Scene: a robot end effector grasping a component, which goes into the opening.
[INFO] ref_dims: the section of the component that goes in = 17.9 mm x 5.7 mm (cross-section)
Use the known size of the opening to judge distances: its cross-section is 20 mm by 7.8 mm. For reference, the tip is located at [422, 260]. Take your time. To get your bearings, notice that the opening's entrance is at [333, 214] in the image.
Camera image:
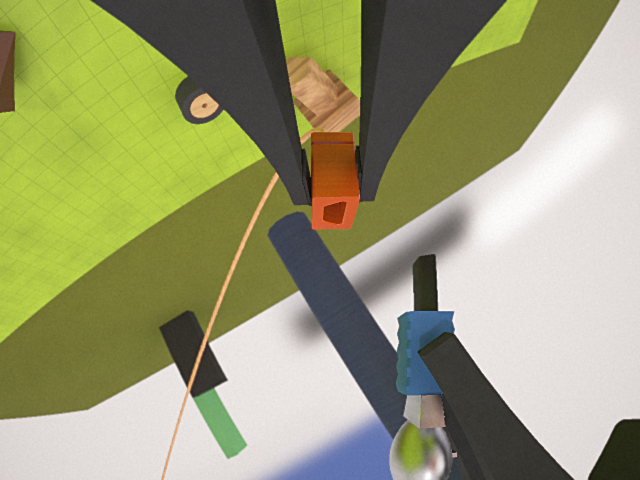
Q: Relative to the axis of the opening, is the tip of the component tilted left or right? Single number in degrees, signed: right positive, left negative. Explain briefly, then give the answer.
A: Tip at [422, 260]
50 mm back along its center line: [423, 394]
If it were straight, that would be at [434, 393]
The difference has a component of 10.9 px left
At about 2.77 px/mm, that's 10.9 / 2.77 = 3.9 mm
Its tail end leans asin(3.9 / 50) = 4° that way, so its tip points right
=> 4
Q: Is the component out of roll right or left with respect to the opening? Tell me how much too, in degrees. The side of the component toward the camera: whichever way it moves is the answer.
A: left, 4°
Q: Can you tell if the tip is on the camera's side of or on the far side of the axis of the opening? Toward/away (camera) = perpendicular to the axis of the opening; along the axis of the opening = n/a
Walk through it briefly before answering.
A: Tip at [422, 260], opening at [333, 214]
Gap along the axis ≈ 17.5 mm
Pushed straight in, it lands at [416, 218]
Its miss has a component of 12.6 px away from the camera
Scale that way ≈ 1.05 px/mm
Offset = 12.6 / 1.05 = 12.0 mm
=> far side
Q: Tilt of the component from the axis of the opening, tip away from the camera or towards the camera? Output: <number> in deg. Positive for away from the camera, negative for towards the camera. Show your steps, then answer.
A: Tip at [422, 260]
50 mm back along its center line: [423, 394]
If it were straight, that would be at [434, 393]
The difference has a component of 0.4 px towards the camera
At about 0.47 px/mm, that's 0.4 / 0.47 = 0.9 mm
Its tail end leans asin(0.9 / 50) = 1° that way, so its tip points away from the camera
=> 1
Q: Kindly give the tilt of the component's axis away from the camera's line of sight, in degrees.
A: 73°
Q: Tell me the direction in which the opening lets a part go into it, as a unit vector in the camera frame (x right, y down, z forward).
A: [-0.03, -0.94, 0.35]
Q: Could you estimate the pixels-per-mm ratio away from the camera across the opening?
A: 1.2
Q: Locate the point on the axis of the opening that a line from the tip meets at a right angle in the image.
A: [336, 260]
